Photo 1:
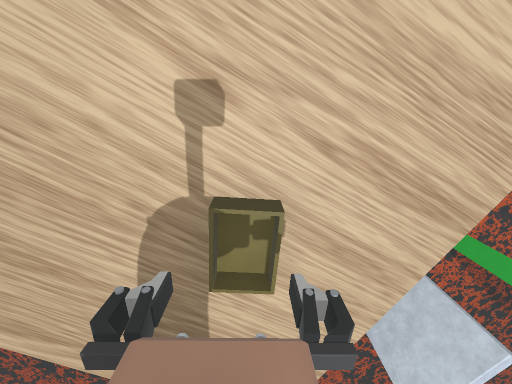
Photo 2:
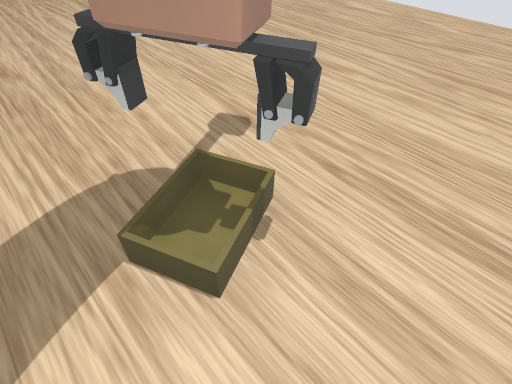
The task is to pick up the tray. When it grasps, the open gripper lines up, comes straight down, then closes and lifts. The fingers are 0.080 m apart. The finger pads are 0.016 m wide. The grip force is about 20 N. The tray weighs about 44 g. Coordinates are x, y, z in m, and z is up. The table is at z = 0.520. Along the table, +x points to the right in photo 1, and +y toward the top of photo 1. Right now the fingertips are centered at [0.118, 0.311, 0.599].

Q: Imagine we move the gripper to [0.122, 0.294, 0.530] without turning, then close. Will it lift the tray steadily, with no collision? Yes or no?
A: Yes
